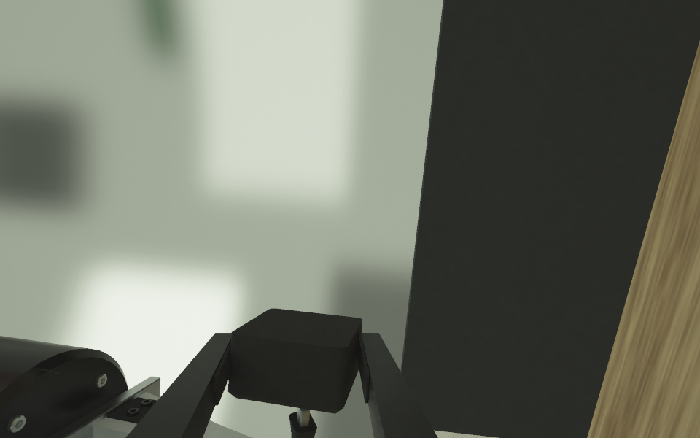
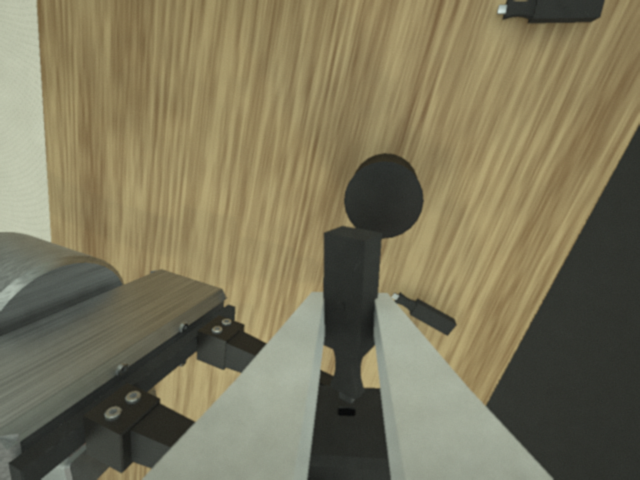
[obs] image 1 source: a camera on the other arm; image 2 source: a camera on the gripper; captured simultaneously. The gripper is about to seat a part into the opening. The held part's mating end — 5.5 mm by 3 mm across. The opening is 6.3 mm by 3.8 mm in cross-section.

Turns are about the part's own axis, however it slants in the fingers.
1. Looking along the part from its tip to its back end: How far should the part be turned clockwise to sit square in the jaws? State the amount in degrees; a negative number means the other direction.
32
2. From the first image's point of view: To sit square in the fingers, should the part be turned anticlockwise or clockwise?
Clockwise
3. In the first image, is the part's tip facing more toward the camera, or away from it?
Toward
